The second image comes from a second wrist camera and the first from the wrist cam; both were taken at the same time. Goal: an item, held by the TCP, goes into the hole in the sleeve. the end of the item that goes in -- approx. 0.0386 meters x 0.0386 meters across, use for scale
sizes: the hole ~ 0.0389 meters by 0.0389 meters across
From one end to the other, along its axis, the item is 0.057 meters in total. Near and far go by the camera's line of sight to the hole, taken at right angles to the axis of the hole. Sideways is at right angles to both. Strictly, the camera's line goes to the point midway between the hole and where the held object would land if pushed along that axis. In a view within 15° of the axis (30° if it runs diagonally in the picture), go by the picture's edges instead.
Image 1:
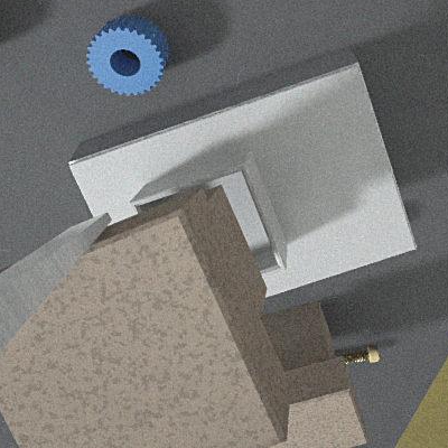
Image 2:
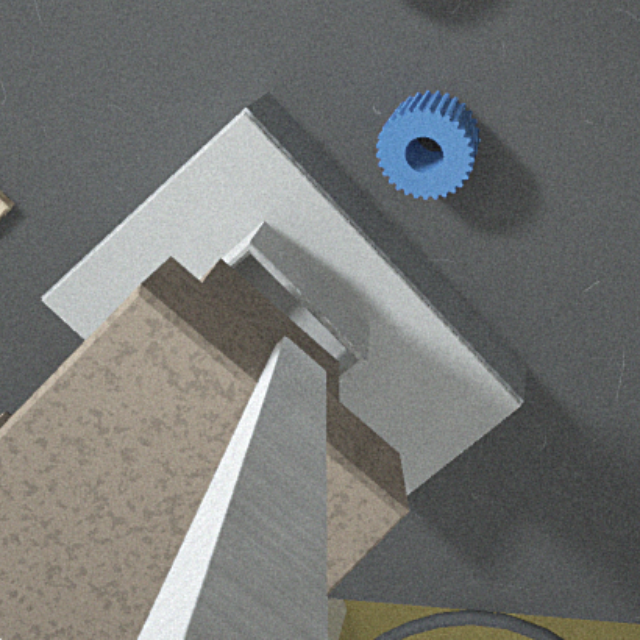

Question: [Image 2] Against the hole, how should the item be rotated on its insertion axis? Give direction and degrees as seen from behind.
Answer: Clockwise 4°
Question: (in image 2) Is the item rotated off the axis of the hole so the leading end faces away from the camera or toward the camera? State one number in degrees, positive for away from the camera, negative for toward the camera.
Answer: 7
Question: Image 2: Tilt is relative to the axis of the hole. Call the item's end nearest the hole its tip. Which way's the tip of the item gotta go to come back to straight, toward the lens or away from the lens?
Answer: Toward
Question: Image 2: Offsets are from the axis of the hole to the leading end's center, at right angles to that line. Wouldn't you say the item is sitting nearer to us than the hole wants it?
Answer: Yes
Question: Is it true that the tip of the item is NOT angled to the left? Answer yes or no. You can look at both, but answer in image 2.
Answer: no
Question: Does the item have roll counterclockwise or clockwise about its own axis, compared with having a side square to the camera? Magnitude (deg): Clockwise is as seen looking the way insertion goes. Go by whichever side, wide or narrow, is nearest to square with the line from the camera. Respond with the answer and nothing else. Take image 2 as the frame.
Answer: Clockwise, 21 degrees
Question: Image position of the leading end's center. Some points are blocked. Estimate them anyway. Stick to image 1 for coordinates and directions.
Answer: (192, 257)
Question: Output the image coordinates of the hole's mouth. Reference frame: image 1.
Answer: (209, 237)
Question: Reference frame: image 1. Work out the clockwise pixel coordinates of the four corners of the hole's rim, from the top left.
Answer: (137, 206), (240, 171), (278, 266), (179, 298)
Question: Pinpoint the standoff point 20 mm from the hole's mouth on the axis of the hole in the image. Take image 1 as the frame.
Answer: (197, 267)
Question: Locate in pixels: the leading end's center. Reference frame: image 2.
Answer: (225, 368)
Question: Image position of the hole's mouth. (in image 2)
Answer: (248, 355)
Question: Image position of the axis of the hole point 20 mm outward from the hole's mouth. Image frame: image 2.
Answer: (228, 398)
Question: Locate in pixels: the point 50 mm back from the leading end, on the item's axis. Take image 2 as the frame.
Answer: (167, 505)
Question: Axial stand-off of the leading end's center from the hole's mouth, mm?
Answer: 11.6 mm
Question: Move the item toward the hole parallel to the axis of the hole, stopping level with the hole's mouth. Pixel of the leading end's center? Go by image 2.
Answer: (237, 344)
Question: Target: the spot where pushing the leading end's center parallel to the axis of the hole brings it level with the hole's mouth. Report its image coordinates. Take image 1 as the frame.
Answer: (199, 240)
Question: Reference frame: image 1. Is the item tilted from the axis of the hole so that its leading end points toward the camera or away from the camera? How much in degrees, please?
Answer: Away, 5 degrees
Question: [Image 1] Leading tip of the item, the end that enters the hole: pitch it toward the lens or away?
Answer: Toward the lens
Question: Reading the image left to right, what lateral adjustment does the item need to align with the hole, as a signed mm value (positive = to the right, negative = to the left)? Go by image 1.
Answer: +2.9 mm
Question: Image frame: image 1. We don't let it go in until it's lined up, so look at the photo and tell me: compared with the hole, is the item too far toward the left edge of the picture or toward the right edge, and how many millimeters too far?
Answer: Toward the left edge, 2.9 mm
